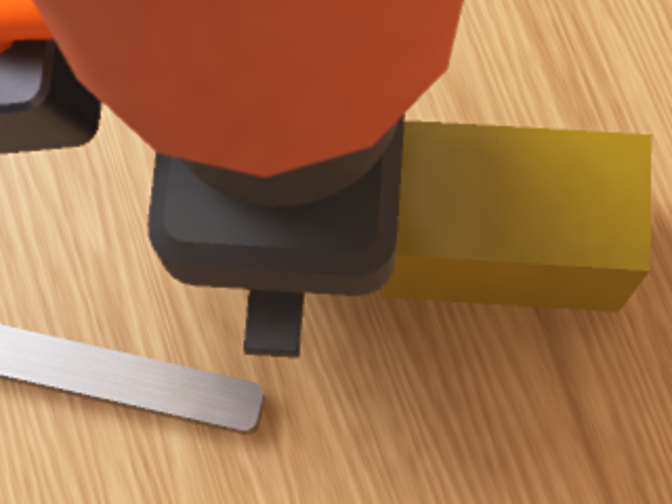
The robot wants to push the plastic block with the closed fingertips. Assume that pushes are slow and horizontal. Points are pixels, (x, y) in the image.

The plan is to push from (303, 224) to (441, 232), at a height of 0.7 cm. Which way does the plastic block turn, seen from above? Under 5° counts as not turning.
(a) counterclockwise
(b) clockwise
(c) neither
c
